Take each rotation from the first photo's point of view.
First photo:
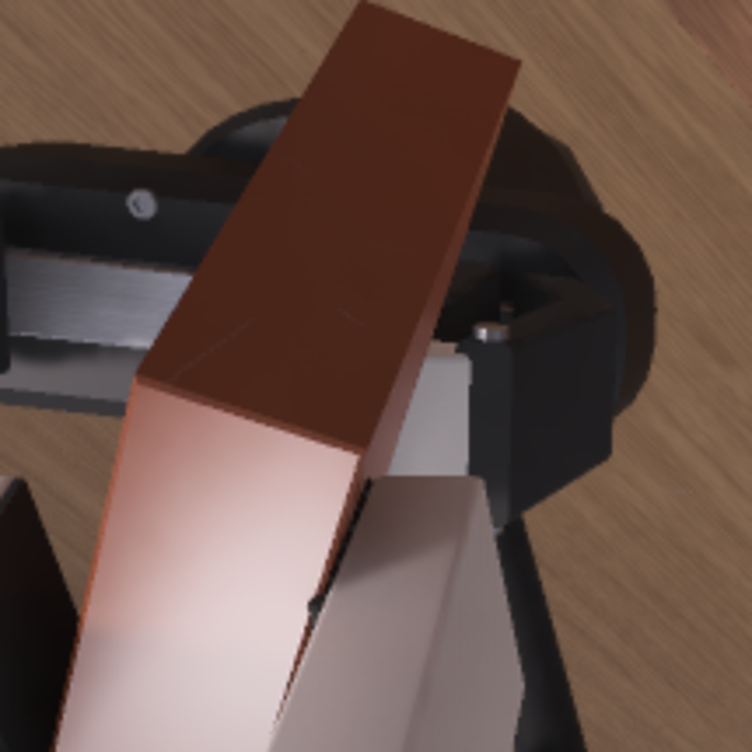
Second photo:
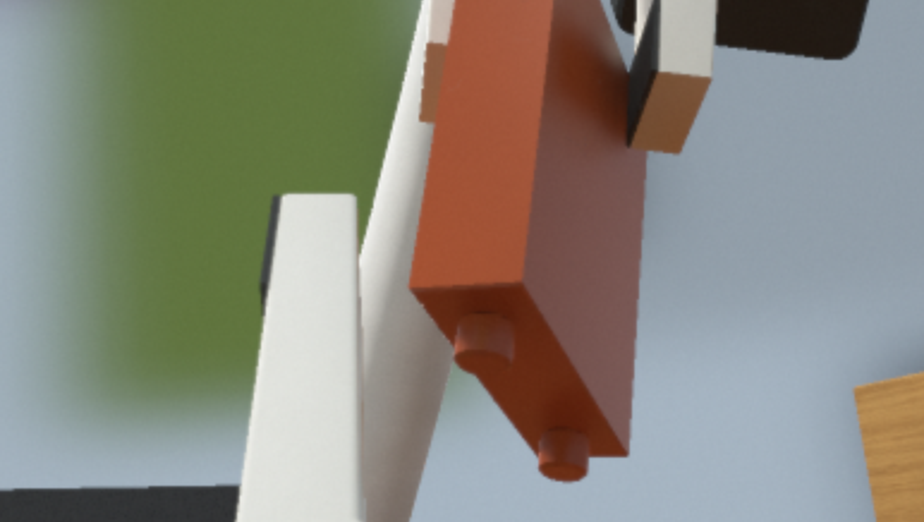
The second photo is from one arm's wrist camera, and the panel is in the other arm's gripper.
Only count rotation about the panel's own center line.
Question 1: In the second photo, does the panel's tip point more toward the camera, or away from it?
toward
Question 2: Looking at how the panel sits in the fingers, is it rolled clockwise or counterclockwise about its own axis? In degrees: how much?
clockwise, 24°
